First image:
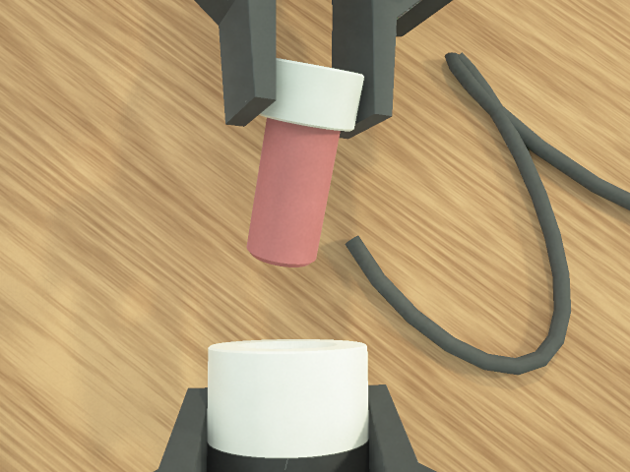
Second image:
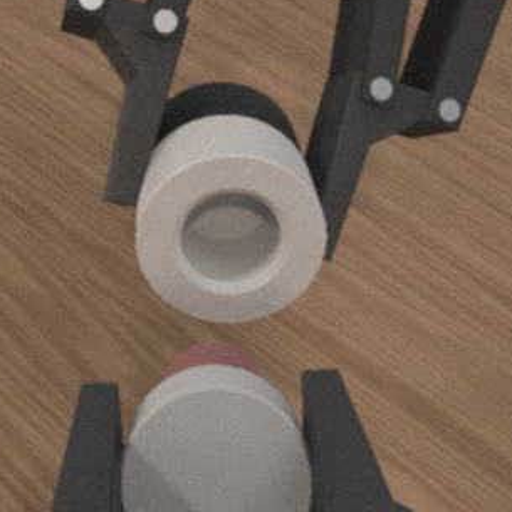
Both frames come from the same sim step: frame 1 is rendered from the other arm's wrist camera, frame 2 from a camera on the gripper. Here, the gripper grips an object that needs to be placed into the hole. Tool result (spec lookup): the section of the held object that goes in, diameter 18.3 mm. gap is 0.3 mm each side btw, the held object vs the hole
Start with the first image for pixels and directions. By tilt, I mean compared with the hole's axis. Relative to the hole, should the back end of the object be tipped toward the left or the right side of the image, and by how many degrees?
Toward the left side, 10 degrees
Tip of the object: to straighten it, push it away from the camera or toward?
Toward
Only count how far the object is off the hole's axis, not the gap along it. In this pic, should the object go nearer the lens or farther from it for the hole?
Nearer
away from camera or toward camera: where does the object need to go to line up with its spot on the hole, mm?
toward camera, 18.9 mm
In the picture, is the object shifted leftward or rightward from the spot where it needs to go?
It's shifted leftward.
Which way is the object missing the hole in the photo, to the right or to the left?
It's missing it to the left.
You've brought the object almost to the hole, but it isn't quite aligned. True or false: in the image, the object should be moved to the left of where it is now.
False
